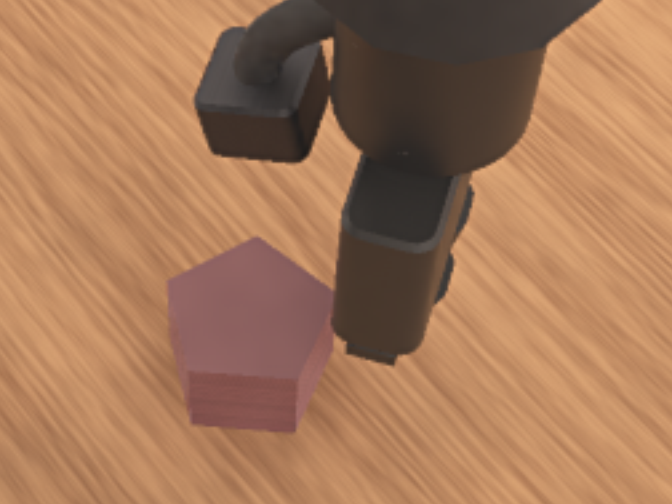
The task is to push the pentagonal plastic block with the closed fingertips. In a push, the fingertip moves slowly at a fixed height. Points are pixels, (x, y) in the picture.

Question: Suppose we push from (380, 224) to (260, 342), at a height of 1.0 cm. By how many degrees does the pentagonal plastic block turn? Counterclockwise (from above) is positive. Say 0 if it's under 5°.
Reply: 0
